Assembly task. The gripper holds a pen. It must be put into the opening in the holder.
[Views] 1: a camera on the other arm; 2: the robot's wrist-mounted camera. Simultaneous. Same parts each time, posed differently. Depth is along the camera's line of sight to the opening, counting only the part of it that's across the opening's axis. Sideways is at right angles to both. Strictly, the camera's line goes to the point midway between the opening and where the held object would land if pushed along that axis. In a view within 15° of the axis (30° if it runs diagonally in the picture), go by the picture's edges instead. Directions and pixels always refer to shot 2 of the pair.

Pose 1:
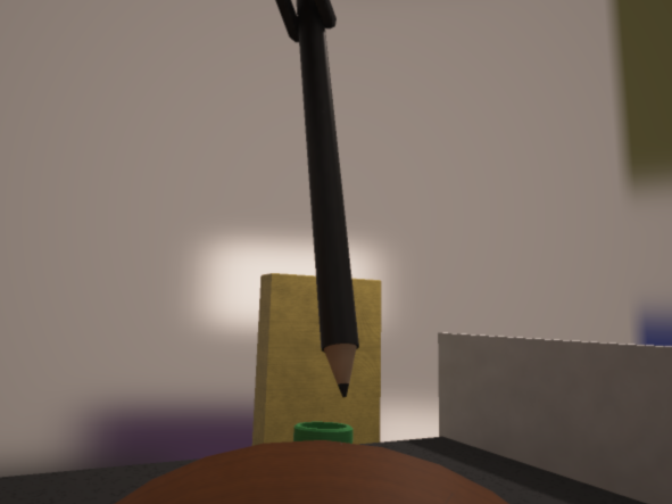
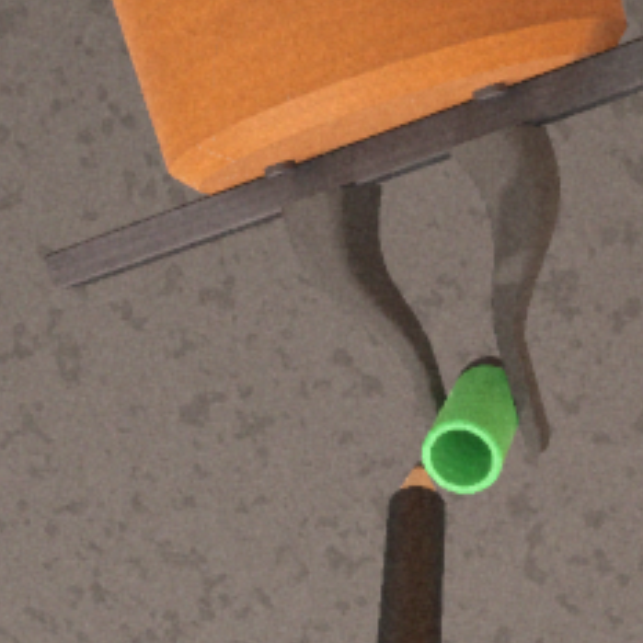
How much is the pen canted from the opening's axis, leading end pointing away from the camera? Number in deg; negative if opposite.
-7
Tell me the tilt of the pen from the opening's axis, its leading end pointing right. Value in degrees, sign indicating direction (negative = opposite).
-15
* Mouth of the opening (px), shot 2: (461, 458)
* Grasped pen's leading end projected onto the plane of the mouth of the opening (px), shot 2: (428, 445)

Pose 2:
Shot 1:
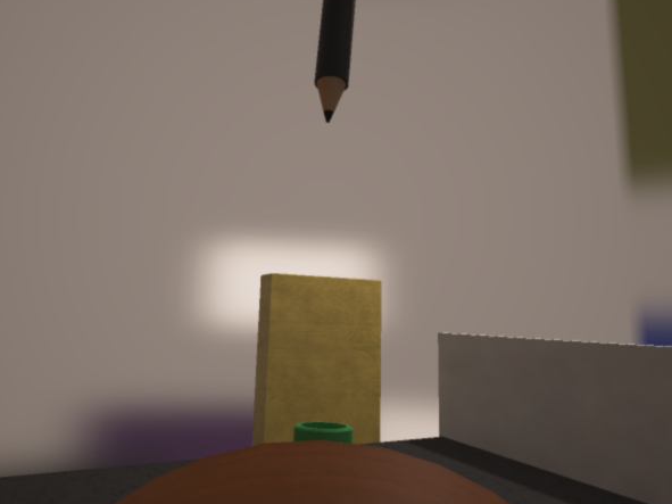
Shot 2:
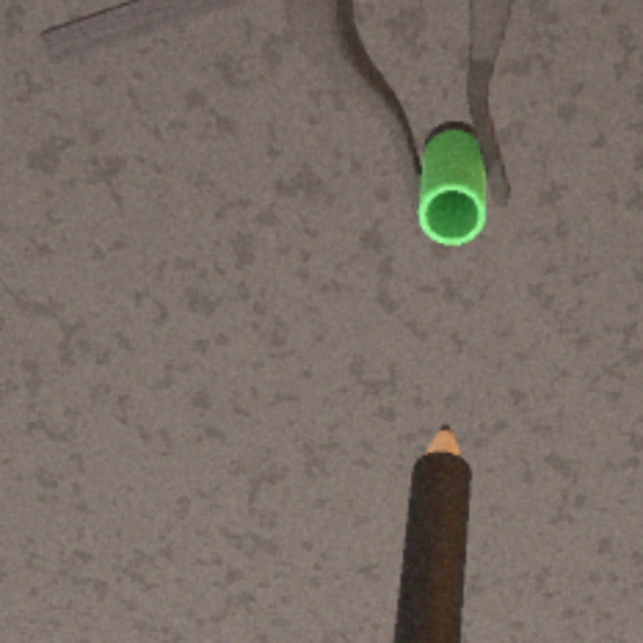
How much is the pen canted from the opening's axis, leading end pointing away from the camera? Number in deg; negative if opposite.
-4
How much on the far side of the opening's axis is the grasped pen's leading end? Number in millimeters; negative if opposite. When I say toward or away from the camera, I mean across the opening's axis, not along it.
-3.0
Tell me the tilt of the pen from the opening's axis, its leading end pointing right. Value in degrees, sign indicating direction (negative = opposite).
2
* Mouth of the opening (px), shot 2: (452, 215)
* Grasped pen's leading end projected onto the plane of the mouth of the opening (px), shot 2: (454, 199)

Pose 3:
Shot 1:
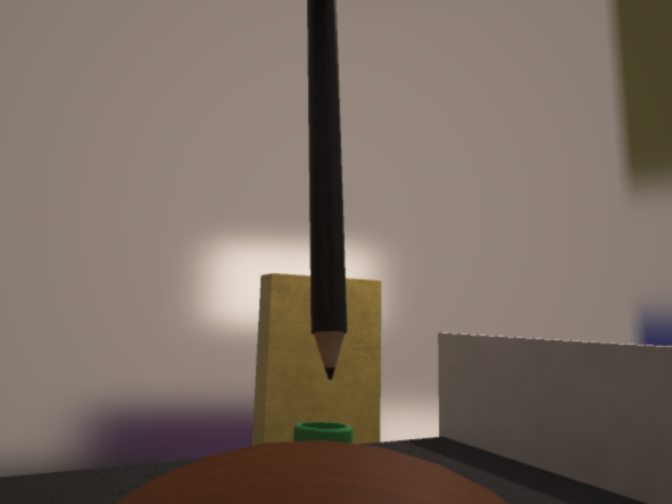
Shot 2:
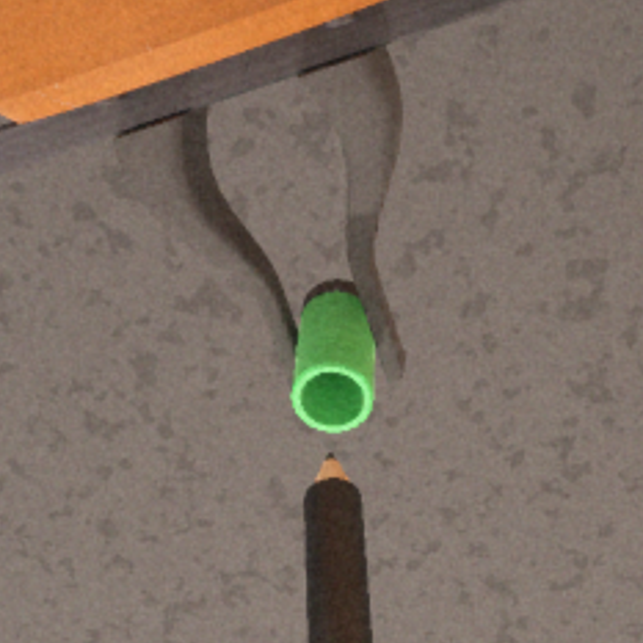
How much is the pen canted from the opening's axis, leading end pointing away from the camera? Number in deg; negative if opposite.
-3
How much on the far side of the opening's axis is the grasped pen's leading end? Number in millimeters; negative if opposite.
3.6
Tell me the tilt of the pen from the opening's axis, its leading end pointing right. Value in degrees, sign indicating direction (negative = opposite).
-5
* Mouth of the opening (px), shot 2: (332, 399)
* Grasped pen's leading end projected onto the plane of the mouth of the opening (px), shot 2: (333, 419)
